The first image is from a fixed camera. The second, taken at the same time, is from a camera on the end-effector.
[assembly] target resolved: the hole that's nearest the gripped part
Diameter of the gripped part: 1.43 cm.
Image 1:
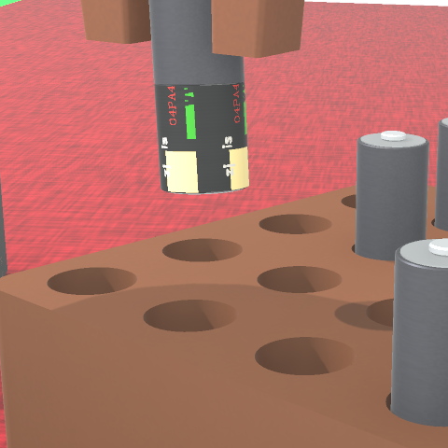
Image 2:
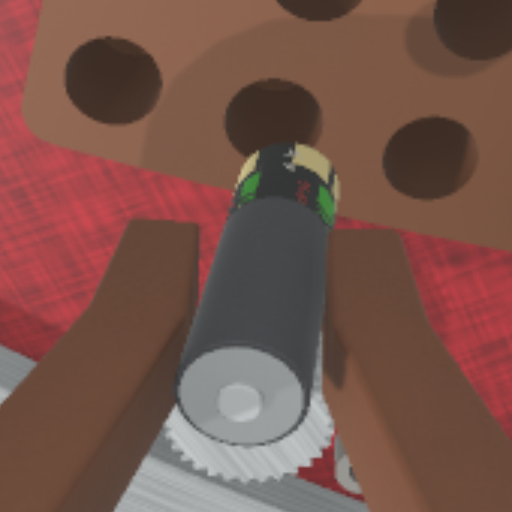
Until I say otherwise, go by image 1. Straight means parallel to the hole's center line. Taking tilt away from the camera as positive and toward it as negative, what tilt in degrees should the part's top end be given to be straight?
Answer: -6°
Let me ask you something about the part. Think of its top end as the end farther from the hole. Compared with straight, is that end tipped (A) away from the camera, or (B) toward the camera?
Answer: A
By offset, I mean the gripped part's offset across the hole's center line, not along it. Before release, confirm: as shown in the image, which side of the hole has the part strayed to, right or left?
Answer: Right
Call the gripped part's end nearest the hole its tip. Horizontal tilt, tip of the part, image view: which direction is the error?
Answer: Right
